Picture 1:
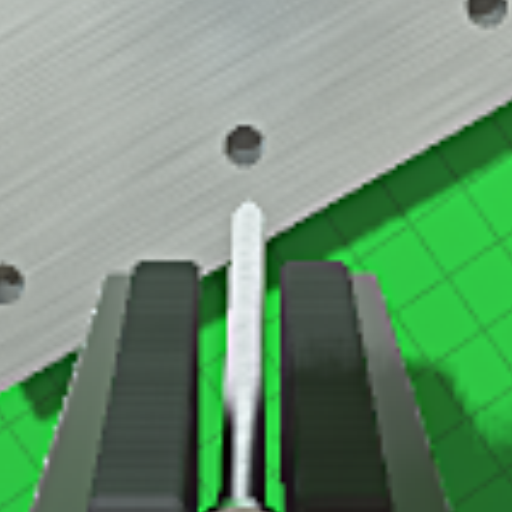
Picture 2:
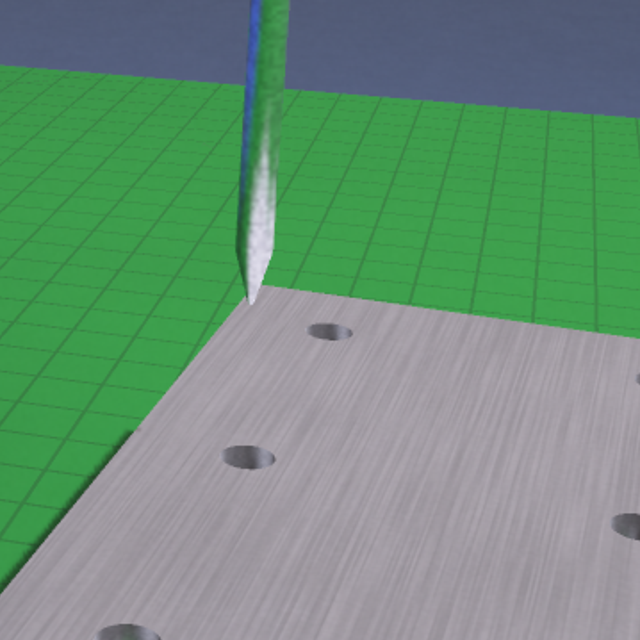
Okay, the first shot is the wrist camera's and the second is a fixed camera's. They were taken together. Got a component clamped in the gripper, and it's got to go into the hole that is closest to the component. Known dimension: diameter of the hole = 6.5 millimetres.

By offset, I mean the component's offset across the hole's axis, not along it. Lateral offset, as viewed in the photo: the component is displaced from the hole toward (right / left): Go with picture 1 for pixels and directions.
Right
